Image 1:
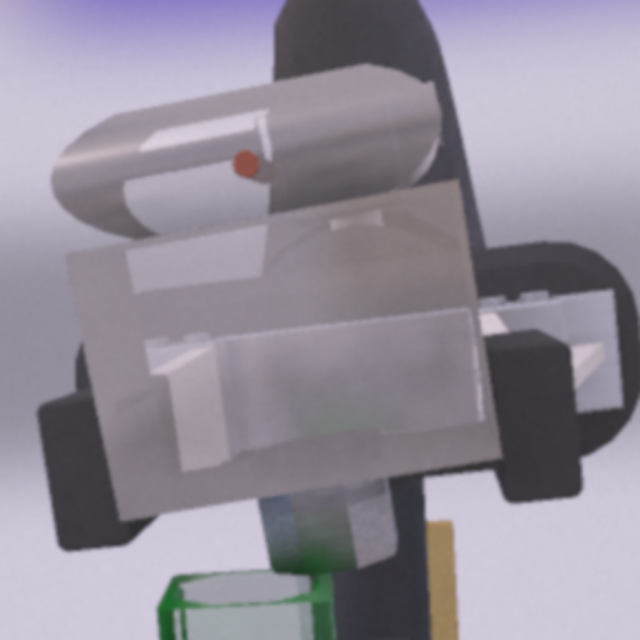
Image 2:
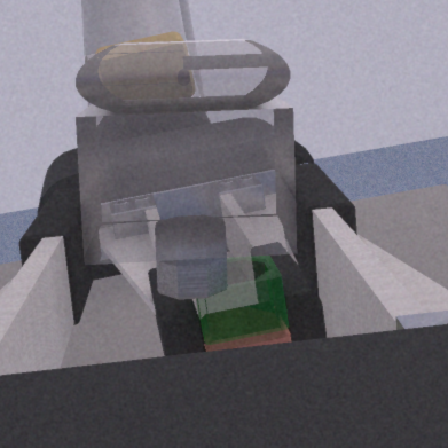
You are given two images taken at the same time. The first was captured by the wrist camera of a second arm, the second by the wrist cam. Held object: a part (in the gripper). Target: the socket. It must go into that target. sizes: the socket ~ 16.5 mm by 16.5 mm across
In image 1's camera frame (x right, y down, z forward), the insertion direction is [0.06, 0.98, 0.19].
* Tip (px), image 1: [335, 558]
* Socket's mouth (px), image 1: [247, 587]
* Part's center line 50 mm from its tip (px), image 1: [263, 165]
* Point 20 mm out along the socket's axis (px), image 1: [236, 425]
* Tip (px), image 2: [192, 287]
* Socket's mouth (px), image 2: [234, 270]
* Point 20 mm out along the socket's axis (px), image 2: [221, 193]
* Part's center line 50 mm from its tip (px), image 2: [183, 75]
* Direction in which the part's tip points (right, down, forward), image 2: [0.04, 0.99, 0.12]
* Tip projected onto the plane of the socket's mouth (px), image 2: [193, 291]
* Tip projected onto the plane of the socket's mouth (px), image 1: [336, 567]
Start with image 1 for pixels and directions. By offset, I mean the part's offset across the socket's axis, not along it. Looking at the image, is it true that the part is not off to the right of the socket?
No
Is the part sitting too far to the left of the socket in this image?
No
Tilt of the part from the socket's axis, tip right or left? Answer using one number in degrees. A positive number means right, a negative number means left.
6.9
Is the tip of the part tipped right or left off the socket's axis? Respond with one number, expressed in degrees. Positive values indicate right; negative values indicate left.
6.9
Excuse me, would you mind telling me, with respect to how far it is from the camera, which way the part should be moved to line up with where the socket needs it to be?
Nearer the camera
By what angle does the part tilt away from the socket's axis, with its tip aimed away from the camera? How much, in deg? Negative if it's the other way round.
0.5
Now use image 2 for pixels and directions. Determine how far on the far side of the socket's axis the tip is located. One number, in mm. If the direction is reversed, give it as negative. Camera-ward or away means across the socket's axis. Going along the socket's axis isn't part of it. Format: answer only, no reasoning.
-9.4
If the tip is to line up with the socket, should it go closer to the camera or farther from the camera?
Farther
